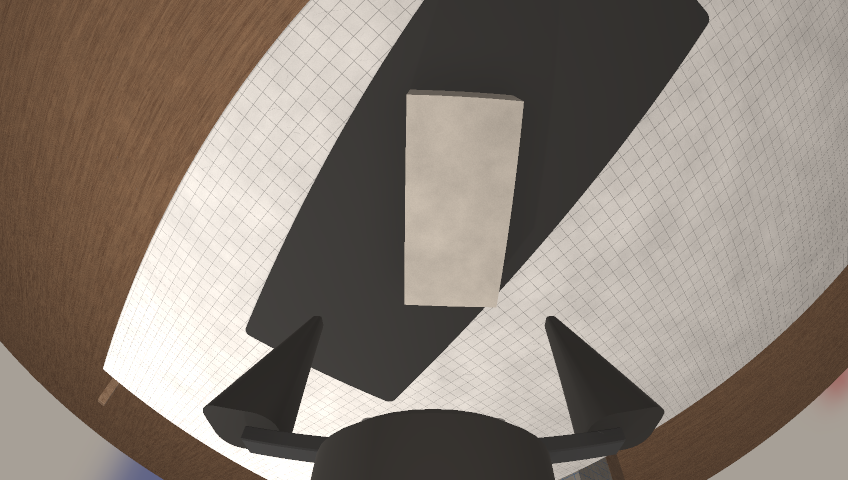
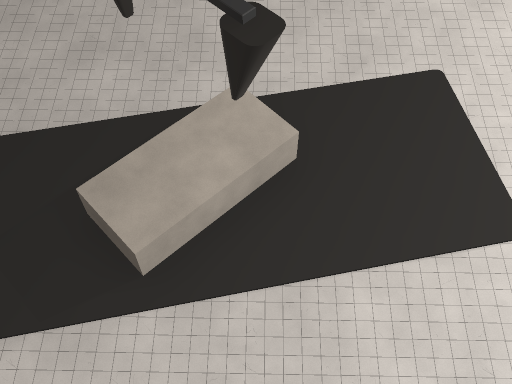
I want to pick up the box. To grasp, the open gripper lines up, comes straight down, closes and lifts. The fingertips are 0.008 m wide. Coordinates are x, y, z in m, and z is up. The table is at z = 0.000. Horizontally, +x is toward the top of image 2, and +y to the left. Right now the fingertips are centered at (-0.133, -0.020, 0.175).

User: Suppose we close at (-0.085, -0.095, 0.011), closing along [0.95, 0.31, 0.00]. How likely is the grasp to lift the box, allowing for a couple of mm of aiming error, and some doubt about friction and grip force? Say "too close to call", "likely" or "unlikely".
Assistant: unlikely
